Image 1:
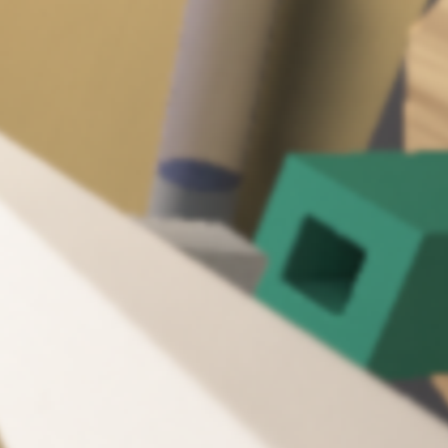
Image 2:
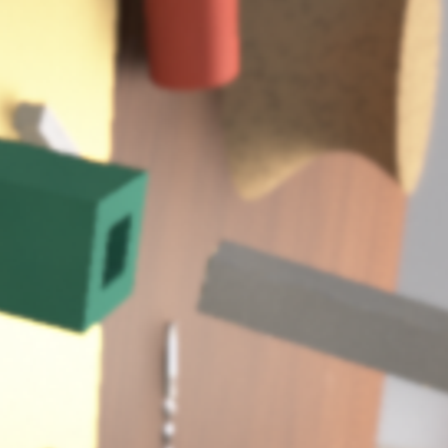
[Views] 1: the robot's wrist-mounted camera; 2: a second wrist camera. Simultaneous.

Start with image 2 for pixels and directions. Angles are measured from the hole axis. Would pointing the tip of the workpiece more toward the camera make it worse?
Yes
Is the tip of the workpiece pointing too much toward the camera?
Yes
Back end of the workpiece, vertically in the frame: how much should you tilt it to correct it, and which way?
3.9°, up
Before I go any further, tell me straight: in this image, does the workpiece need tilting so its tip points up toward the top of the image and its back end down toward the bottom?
No
